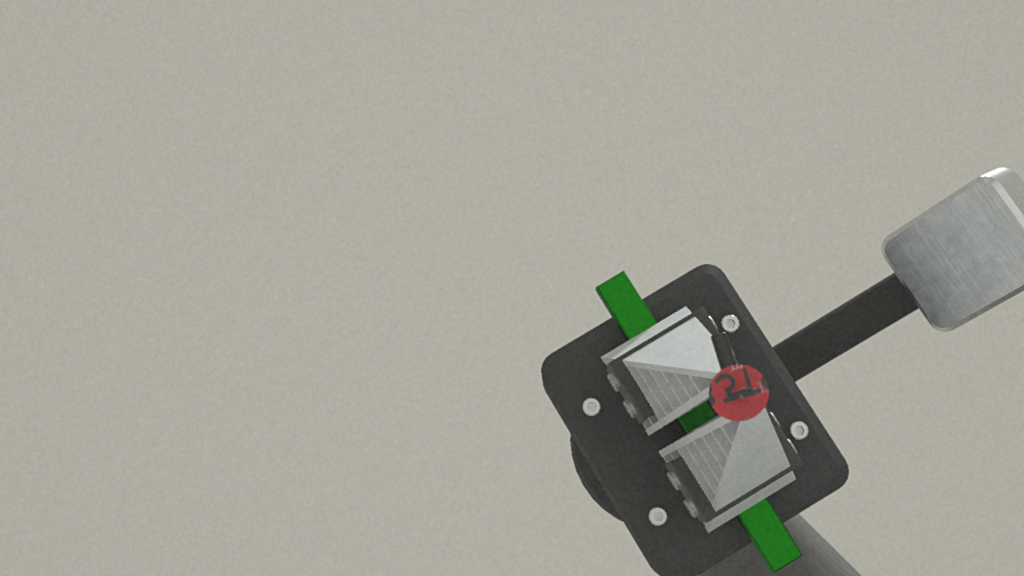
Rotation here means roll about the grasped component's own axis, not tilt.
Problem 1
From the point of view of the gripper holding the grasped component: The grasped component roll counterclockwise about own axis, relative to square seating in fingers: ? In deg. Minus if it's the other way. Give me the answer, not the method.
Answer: +15
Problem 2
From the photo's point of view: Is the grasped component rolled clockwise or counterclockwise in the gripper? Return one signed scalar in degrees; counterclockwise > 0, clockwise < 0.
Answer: -15
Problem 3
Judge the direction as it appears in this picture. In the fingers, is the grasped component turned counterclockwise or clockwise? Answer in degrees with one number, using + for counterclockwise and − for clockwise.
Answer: -15
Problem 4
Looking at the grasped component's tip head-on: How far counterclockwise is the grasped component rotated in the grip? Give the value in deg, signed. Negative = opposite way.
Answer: -15
